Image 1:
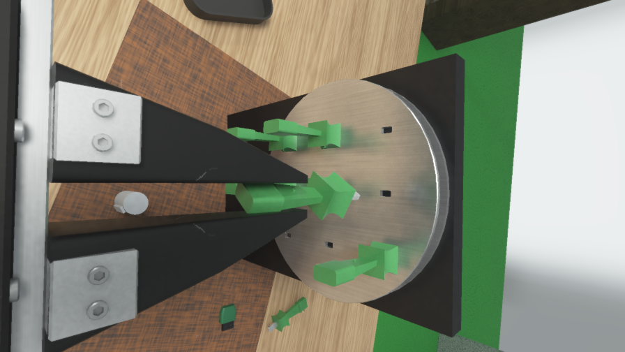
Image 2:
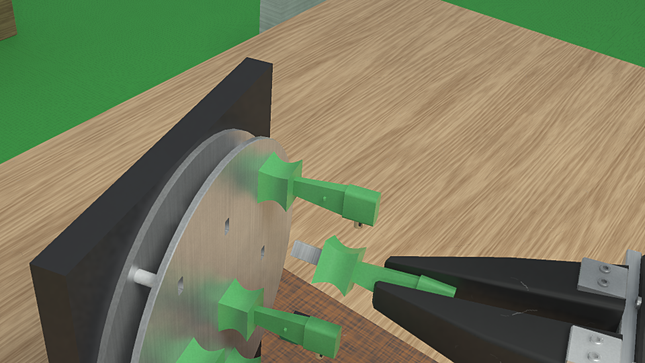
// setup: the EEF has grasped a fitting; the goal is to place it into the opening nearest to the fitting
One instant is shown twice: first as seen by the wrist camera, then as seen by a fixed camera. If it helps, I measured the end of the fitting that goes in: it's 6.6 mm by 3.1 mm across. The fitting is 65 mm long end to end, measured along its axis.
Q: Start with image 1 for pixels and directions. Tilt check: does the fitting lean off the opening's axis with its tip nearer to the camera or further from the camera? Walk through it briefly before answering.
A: If it were straight, the fitting would be seen about 37° from end-on
It's seen about 42° from end-on
Its tail end leans 42 - 37 = 5° further from the camera, so its tip points nearer to the camera
Answer: nearer
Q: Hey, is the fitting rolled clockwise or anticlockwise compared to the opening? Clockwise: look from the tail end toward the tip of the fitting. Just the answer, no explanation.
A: clockwise
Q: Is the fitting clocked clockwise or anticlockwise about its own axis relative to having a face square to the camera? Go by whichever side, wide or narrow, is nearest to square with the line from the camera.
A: clockwise
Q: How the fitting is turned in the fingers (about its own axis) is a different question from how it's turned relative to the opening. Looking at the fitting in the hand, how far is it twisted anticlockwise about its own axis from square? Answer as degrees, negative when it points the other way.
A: -30
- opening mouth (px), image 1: [385, 193]
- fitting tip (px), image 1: [355, 194]
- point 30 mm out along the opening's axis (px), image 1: [354, 194]
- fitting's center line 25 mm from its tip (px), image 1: [320, 195]
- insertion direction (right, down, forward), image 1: [0.71, 0.02, 0.70]
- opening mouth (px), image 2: [227, 226]
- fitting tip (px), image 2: [293, 247]
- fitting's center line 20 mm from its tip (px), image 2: [339, 265]
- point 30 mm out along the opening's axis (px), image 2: [294, 247]
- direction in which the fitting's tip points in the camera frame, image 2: [-0.92, -0.33, 0.20]
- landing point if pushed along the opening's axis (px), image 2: [226, 226]
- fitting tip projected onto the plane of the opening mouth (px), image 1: [385, 193]
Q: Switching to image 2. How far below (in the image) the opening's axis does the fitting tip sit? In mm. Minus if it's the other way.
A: 0.0
